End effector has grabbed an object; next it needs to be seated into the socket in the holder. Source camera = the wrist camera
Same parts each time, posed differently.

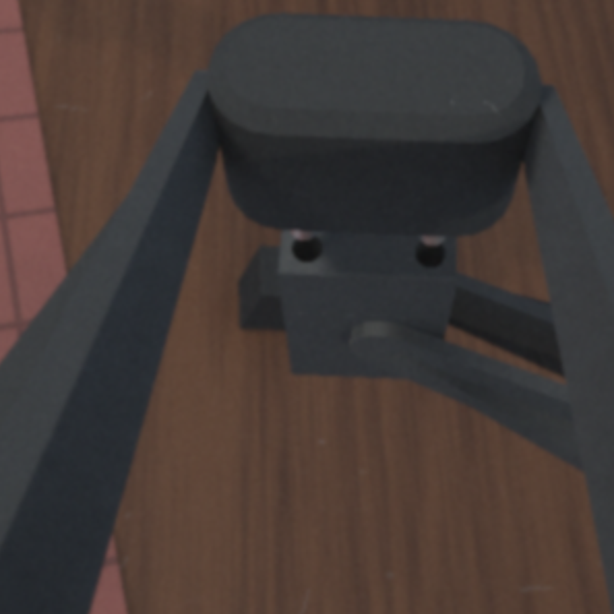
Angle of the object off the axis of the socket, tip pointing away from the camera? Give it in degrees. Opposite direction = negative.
0
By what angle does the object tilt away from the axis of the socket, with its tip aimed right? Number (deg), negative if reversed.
0
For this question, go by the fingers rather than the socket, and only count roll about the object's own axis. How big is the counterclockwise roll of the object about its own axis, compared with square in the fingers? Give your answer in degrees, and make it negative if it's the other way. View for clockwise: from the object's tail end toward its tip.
0
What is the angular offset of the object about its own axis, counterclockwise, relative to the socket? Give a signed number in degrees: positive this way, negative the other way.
0
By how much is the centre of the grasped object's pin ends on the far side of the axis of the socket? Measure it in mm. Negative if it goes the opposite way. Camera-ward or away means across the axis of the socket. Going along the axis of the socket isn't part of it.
0.0
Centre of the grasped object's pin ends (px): (368, 230)
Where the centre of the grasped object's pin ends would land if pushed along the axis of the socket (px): (367, 250)

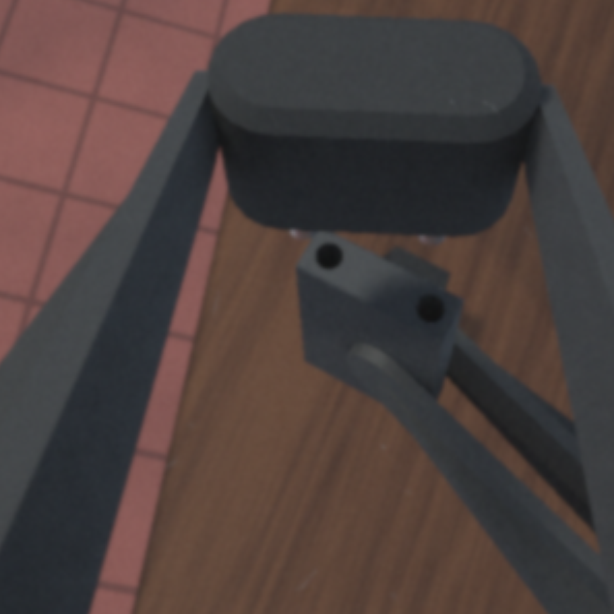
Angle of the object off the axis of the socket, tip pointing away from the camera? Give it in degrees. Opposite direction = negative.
0
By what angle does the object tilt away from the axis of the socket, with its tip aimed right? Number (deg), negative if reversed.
0
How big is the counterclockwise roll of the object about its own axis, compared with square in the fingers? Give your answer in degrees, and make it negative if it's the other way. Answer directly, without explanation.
0
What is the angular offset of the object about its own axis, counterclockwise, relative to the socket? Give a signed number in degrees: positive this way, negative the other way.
26
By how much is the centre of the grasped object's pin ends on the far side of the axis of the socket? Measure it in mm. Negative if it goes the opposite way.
-0.9
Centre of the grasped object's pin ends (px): (368, 230)
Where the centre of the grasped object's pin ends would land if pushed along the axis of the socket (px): (365, 286)

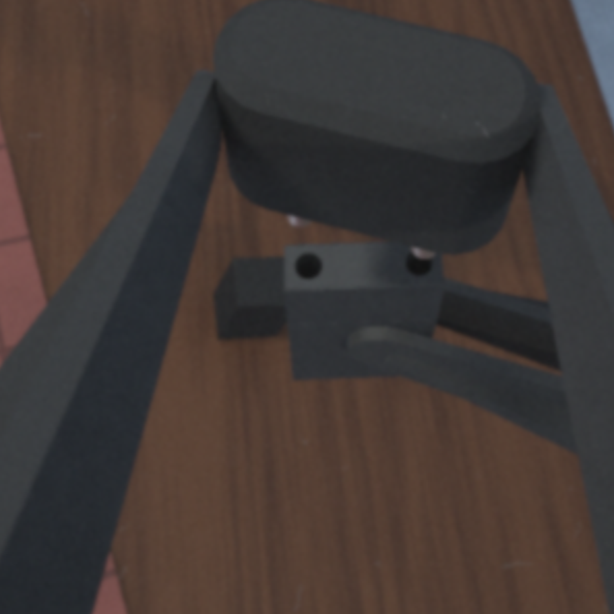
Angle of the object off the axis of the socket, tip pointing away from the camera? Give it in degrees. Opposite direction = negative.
0
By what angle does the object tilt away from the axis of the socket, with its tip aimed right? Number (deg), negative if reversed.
-1
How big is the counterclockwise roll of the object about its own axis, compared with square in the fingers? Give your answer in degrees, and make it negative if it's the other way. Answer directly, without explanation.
-12
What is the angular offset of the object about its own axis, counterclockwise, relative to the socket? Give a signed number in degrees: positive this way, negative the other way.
-17
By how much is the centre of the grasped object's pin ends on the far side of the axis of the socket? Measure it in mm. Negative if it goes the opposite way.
-5.8
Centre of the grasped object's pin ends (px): (362, 230)
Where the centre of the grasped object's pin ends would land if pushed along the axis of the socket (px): (358, 296)
